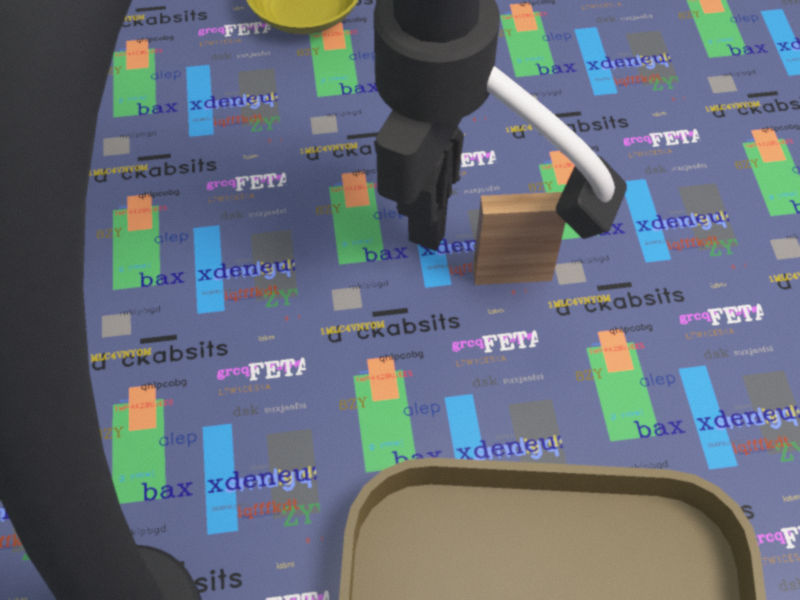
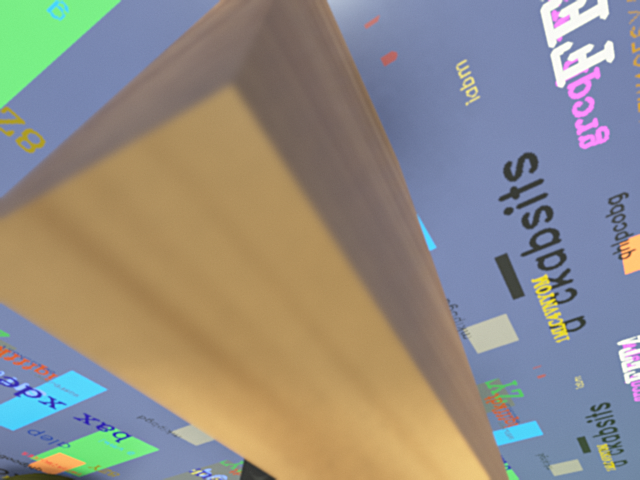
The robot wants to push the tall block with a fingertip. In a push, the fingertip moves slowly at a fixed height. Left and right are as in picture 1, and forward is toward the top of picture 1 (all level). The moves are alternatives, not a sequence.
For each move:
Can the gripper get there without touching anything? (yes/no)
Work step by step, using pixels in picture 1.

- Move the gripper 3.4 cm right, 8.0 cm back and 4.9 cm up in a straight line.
Path of the gripper's tip: (426, 237) to (481, 293)
Height above the table: 1.3 cm to 6.2 cm
After 3.9 cm, a finger hits the tall block at (481, 195).
Answer: no

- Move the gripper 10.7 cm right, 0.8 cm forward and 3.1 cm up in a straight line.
Path of the gripper's tip: (426, 237) to (573, 204)
Height above the table: 1.3 cm to 4.4 cm
After 3.0 cm, a finger hits the tall block at (479, 208).
Answer: no
